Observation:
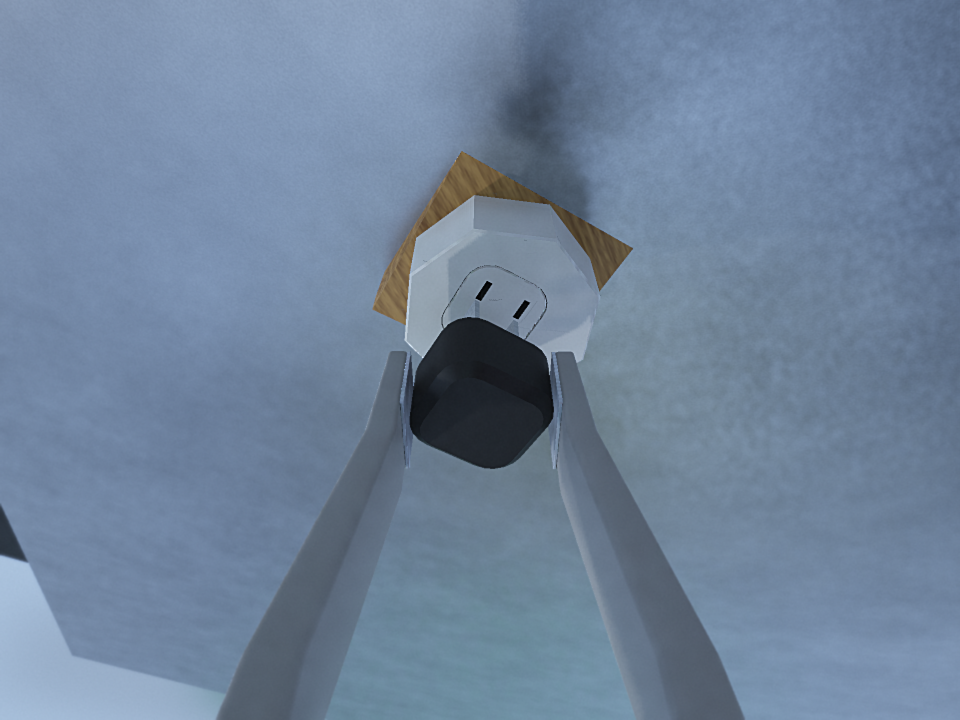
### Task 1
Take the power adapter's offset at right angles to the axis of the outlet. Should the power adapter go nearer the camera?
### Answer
Yes
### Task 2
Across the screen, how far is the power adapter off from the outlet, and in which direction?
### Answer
4 mm to the left
